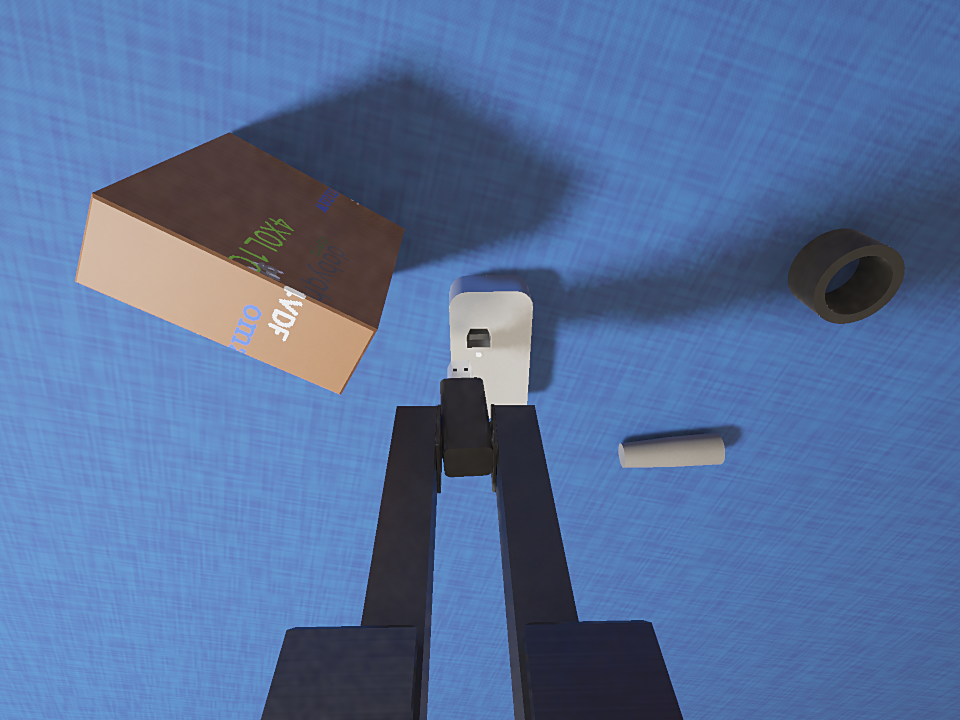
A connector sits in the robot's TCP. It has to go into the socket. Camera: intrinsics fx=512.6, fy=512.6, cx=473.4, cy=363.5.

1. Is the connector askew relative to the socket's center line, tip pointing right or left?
Left

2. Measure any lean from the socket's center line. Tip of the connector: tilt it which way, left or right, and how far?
3° to the right

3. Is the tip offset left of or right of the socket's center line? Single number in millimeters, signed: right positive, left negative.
-7

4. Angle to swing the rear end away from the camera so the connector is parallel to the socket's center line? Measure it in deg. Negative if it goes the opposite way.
0

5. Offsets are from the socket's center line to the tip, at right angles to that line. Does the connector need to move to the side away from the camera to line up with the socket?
No

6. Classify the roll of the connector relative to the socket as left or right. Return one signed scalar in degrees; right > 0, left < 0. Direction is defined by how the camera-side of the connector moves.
1

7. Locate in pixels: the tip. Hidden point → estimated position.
(459, 369)

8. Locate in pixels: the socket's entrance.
(478, 338)

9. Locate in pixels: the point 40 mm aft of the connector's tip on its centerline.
(467, 452)

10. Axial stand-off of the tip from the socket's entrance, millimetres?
15 mm

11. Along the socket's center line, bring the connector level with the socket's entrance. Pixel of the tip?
(459, 346)

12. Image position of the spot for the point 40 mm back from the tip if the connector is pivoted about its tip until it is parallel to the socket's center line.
(459, 452)

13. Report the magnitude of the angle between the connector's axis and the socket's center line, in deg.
3 degrees
